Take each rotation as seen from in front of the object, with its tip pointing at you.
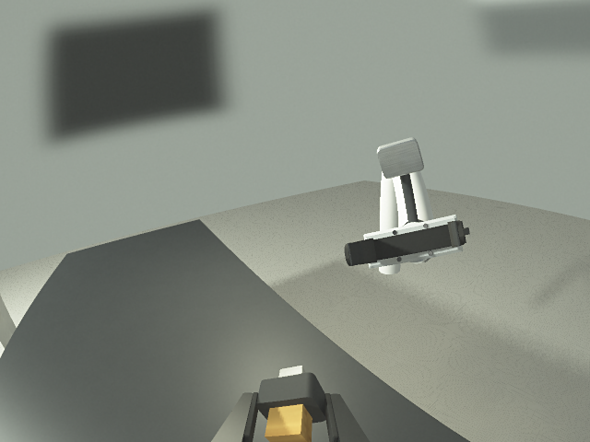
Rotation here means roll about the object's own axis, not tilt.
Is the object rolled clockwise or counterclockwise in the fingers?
clockwise
